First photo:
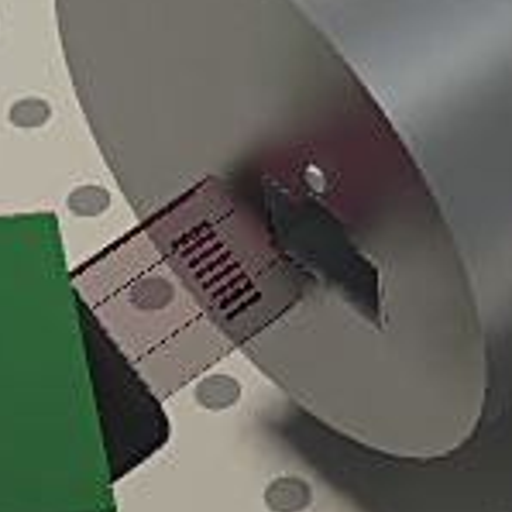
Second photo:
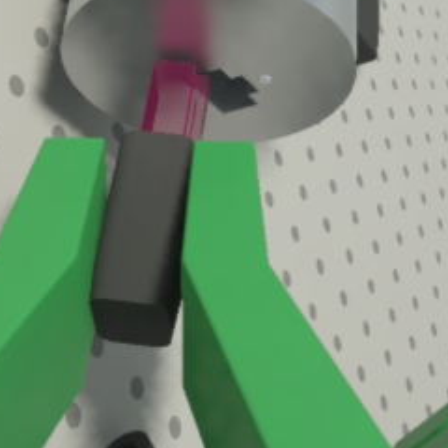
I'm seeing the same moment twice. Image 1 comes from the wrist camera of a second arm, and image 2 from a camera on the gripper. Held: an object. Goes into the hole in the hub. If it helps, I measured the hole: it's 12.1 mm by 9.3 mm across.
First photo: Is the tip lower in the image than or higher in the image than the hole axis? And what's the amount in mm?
Higher, 4 mm
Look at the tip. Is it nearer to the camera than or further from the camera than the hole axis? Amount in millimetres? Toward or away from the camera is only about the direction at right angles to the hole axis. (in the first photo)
Further, 8 mm
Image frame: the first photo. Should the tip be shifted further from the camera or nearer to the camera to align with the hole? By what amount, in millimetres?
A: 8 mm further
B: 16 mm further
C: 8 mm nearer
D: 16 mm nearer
C
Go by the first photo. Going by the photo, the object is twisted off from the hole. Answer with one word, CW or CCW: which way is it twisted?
CW
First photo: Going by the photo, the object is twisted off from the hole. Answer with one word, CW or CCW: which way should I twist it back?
CCW
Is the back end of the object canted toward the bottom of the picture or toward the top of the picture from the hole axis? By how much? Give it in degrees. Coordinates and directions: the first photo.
0°
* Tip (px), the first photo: x=249, y=243
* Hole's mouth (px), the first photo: x=325, y=255
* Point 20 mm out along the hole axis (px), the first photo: x=118, y=403
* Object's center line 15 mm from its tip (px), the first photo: x=95, y=352
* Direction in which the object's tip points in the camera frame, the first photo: [0.73, -0.55, 0.40]
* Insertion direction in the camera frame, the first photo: [0.71, -0.54, 0.45]
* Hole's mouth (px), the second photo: x=221, y=91
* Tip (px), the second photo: x=176, y=80
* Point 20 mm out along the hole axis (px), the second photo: x=212, y=197
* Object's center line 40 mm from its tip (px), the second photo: x=133, y=312
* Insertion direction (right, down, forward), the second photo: [0.07, -0.76, 0.64]
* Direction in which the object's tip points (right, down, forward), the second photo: [0.12, -0.76, 0.64]
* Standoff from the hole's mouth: 1 mm
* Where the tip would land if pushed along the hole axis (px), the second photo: x=177, y=74
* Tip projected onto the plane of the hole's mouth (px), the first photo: x=261, y=235
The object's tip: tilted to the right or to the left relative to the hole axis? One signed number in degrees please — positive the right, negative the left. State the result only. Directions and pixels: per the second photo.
3
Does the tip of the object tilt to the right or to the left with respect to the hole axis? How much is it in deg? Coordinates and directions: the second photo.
Right, 3°
